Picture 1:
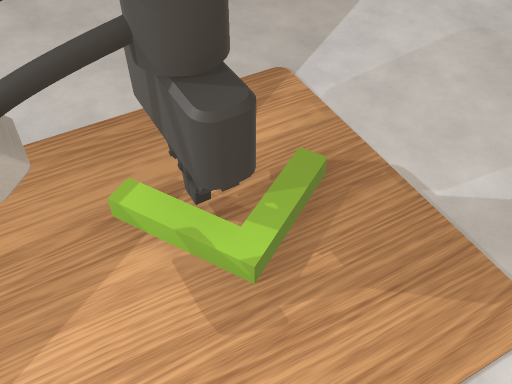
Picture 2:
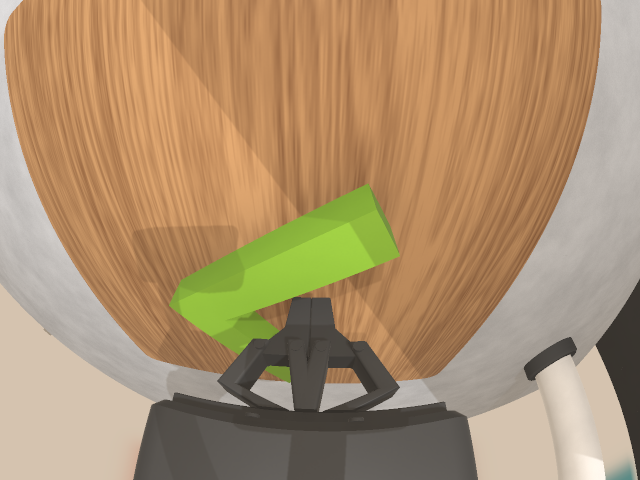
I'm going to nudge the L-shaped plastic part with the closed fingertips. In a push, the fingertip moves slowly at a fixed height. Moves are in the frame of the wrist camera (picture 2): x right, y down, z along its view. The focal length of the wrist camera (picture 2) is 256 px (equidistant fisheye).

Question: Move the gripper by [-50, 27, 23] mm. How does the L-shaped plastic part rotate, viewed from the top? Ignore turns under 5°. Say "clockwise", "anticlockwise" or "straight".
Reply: straight
